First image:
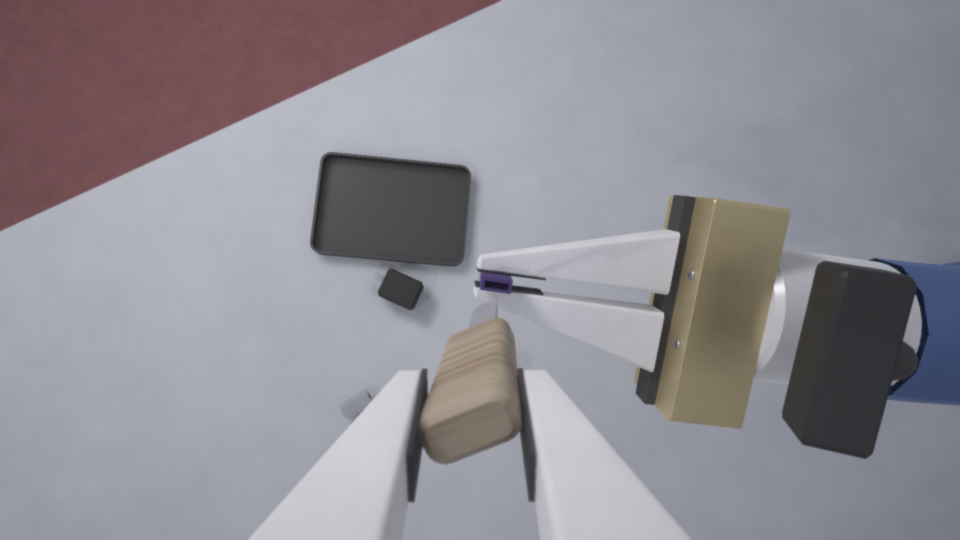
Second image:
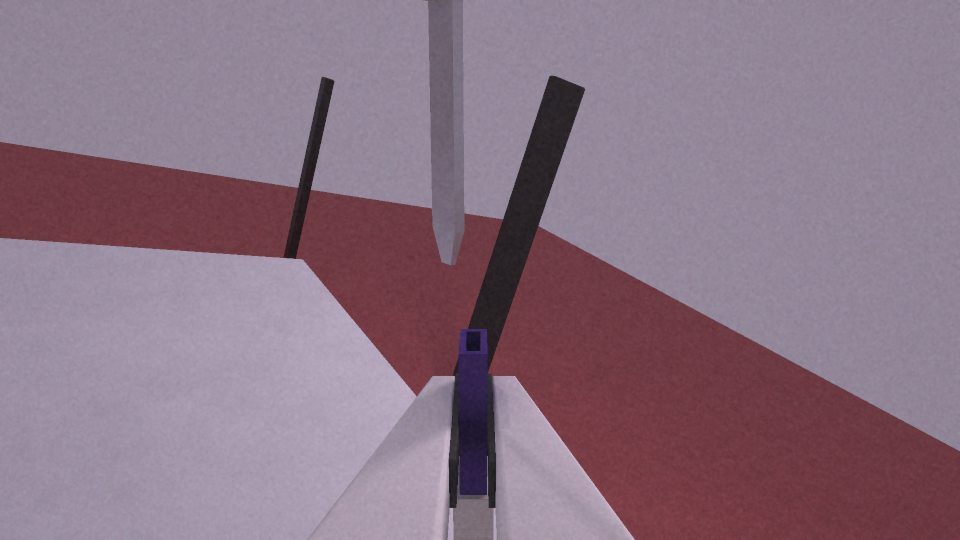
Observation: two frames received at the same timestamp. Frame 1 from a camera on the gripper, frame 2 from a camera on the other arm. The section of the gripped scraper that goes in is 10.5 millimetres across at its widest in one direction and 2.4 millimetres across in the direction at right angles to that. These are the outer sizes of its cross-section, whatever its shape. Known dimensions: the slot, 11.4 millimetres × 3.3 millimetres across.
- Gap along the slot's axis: 17 mm
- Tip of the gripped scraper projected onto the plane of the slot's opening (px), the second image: (449, 333)

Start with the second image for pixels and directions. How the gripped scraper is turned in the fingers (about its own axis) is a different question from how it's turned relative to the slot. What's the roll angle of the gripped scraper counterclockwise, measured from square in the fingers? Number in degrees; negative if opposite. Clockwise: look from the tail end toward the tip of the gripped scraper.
24
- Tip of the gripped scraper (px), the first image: (486, 304)
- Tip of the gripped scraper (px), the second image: (448, 263)
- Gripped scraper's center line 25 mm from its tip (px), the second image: (446, 150)
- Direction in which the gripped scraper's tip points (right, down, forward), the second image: [0.00, 0.98, 0.21]

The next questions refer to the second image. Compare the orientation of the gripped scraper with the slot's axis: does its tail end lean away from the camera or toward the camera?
Away

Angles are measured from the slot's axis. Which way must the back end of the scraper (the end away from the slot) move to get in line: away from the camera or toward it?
Toward it

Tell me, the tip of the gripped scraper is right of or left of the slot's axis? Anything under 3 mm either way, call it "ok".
Left

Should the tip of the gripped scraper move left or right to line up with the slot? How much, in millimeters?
Right, 5 mm
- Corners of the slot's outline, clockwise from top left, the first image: (484, 280), (509, 283), (508, 290), (483, 287)

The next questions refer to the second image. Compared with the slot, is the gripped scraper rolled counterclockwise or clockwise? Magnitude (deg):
Counterclockwise, 32 deg

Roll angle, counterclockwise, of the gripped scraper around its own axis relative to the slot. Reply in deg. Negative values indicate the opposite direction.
32
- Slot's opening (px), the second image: (473, 340)

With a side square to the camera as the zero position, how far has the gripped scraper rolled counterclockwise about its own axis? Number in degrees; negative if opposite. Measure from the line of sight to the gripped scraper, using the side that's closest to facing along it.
28
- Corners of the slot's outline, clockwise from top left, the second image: (466, 331), (480, 331), (480, 351), (465, 351)
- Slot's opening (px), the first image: (496, 285)
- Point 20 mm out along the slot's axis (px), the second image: (473, 254)

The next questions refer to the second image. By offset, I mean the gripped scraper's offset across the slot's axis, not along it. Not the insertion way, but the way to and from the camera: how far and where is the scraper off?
5 mm too far from the camera
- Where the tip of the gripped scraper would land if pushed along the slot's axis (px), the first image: (485, 296)
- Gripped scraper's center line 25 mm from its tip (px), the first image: (484, 318)
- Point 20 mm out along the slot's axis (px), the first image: (498, 294)

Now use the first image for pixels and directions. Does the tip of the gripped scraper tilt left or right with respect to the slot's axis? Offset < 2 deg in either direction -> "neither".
Right
